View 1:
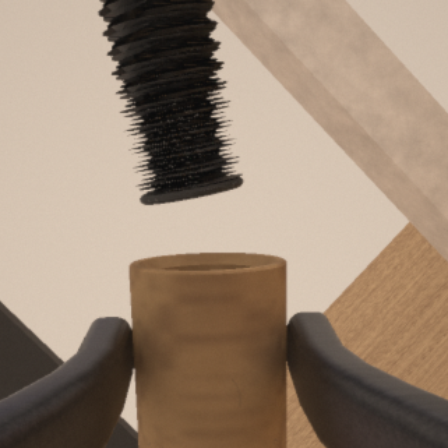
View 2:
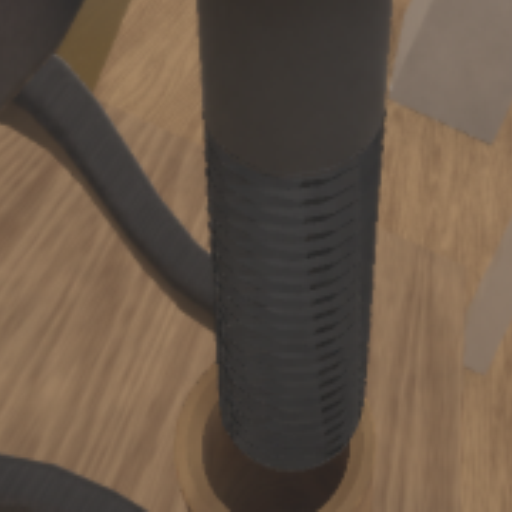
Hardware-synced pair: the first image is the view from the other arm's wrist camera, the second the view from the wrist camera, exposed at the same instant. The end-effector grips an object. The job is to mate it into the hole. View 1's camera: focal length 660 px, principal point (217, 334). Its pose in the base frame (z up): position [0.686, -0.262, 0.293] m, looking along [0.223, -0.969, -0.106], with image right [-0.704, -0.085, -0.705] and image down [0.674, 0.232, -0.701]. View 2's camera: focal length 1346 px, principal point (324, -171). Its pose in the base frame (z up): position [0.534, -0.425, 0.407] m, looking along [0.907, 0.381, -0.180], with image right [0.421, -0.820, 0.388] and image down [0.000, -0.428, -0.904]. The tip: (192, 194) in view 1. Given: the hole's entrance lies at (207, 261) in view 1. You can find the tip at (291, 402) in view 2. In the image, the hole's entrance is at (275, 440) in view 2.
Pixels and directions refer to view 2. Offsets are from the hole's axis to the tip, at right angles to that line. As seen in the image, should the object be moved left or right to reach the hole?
Left
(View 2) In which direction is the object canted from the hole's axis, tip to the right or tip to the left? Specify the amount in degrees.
left, 2.9°
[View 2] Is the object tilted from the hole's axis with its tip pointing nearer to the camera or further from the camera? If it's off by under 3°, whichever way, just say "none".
nearer
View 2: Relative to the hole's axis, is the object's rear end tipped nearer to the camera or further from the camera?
further
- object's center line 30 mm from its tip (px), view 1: (158, 17)
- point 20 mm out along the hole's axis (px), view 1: (204, 148)
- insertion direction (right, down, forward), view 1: [0.02, 0.97, 0.23]
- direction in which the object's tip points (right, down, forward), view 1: [0.18, 0.94, 0.28]
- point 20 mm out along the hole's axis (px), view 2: (269, 393)
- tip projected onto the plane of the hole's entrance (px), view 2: (294, 430)
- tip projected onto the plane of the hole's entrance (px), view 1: (194, 260)
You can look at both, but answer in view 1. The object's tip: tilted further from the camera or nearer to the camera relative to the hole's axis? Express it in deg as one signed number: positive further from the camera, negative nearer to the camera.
3.1
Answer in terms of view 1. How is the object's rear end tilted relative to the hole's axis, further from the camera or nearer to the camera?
nearer
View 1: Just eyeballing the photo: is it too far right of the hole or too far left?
It's too far left.
